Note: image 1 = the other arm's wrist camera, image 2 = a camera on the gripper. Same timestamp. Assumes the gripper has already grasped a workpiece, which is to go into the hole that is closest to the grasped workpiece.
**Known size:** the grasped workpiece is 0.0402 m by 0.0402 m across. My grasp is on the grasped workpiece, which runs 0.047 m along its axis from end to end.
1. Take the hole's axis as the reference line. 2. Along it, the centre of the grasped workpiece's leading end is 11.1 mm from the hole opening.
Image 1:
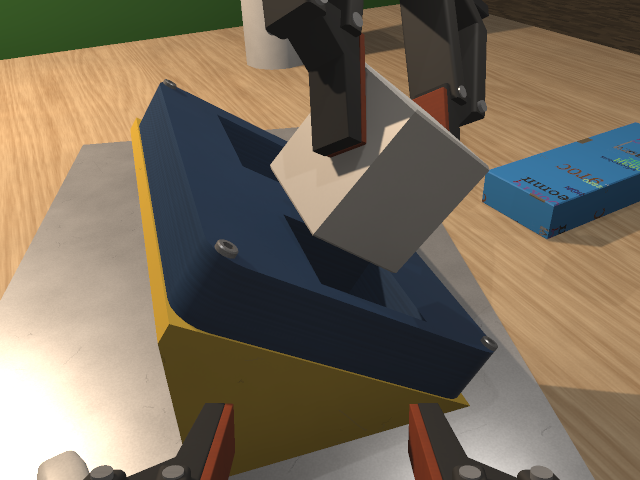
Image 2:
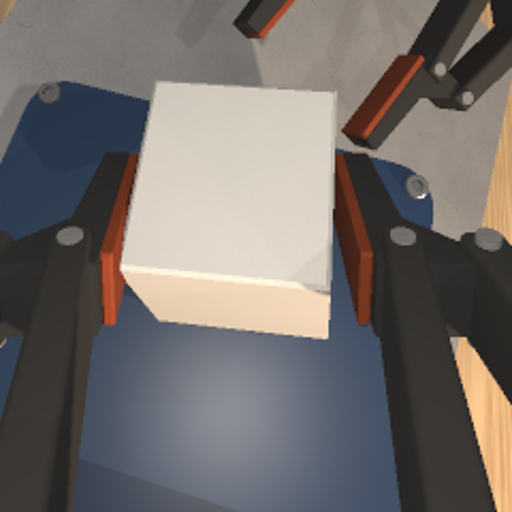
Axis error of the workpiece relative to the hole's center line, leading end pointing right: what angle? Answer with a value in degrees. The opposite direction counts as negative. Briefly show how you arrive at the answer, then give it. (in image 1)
Leading end at [331, 220]
30 mm back along its center line: [388, 152]
If it were straight, that would be at [379, 146]
The difference has a component of 10.9 px right
At about 3.06 px/mm, that's 10.9 / 3.06 = 3.6 mm
Its tail end leans asin(3.6 / 30) = 7° that way, so its leading end points left
So: -7

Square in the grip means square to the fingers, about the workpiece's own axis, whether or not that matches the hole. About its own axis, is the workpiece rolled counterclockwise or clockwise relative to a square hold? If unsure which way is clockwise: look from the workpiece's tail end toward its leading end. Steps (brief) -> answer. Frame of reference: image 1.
Across its leading end, its midline runs from [290, 199] to [367, 238]
Square in the fingers, that would run from [293, 203] to [364, 235]
So it's rolled about 7° clockwise
So: clockwise

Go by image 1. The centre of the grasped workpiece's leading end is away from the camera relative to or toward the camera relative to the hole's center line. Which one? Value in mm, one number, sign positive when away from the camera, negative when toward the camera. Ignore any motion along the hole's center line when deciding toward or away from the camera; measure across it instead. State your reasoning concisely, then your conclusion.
Image 1: leading end at [331, 220], hole at [352, 266]
Image 2: leading end at [250, 242], hole at [199, 220]
Let g be the gap along the axis, d the offset away from image 1's camera, and s the offset to the right in image 1
s ≈ -15.0 mm
In image 1 it looks 8.8 mm out along the axis: 0.95 g + 0.31 d + 0.01 s = 8.8
In image 2 it looks 11.7 mm across the axis (right is positive): -0.88 d - 0.48 s = 11.7
Solving: g = 11.1 mm, d = -5.1 mm
So: -5.1

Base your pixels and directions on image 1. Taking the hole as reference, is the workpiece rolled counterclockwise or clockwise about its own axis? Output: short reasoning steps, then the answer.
Across its leading end, its midline runs from [290, 199] to [367, 238]
Matched to the hole, that would run from [287, 195] to [370, 243]
So it's rolled about 8° counterclockwise
So: counterclockwise
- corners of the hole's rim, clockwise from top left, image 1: [283, 214], [376, 253], [426, 322], [321, 284]
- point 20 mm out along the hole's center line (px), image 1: [383, 220]
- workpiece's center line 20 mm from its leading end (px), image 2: [244, 216]
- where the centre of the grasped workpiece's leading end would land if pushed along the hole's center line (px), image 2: [249, 251]
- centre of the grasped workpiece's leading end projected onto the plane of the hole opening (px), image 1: [314, 246]
